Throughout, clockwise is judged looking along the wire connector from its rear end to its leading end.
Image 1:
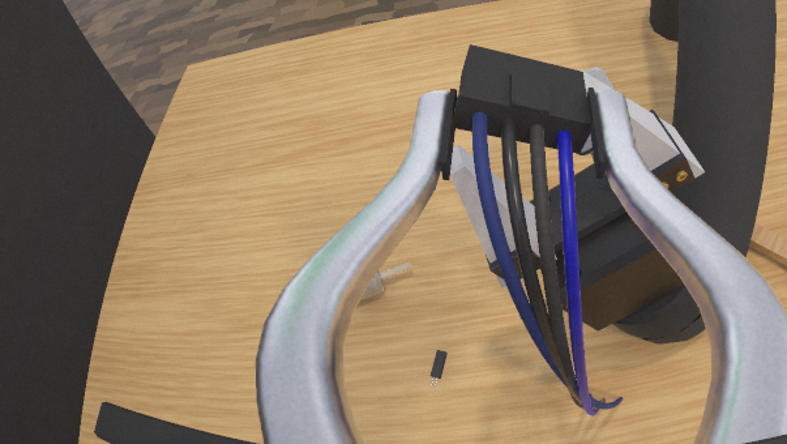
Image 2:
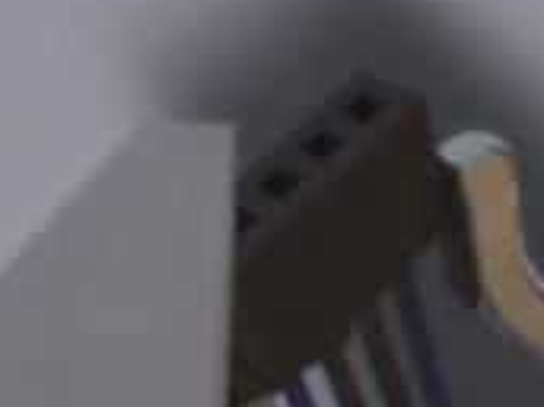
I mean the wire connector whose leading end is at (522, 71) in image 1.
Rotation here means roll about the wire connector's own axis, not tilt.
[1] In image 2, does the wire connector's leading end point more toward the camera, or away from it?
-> Toward
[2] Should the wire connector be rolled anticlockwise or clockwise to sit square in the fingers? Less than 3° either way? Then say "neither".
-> Anticlockwise
